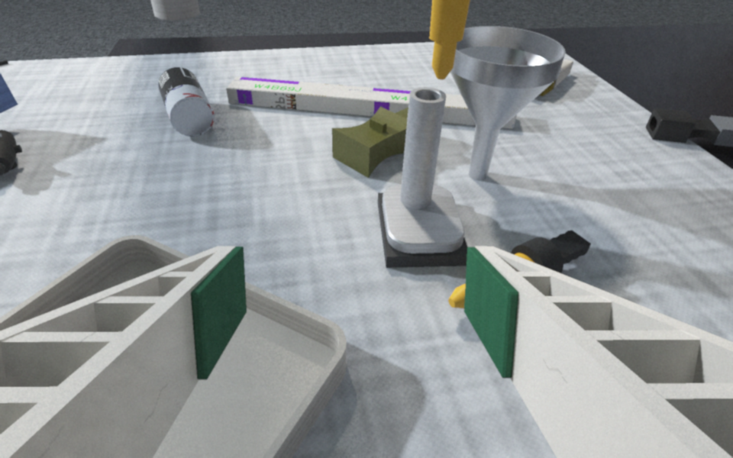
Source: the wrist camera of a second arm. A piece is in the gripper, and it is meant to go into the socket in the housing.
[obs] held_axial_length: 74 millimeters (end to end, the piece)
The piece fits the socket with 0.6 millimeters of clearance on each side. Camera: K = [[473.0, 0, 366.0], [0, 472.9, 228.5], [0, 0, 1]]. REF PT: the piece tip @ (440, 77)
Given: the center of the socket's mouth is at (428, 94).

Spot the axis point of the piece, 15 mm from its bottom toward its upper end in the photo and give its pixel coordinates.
(445, 42)

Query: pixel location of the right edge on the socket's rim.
(440, 95)

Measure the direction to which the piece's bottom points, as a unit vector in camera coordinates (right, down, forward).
[-0.02, 0.73, 0.69]

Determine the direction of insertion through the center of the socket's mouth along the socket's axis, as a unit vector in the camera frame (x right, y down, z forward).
[-0.03, 0.76, 0.65]

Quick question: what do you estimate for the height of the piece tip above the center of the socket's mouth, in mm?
4.1

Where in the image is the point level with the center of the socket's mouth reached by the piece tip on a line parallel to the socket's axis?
(439, 86)

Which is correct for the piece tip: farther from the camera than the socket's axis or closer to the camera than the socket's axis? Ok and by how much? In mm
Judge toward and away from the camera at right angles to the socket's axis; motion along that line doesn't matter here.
8.9 mm farther

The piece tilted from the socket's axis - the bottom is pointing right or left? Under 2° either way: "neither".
neither
